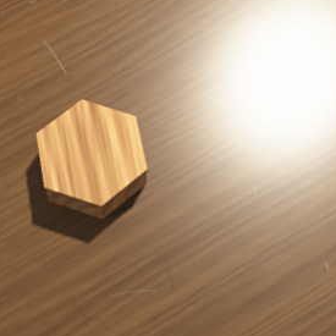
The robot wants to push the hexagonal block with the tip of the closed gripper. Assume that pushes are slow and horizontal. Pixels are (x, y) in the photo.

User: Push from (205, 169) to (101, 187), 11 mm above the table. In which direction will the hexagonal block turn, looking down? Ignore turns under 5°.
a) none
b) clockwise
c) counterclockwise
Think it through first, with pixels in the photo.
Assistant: In the photo, it goes mostly left.
The center of mass is at (92, 158).
The push's line passes below the center of mass.
Pushing left, below the center of mass, turns it clockwise.
Answer: b
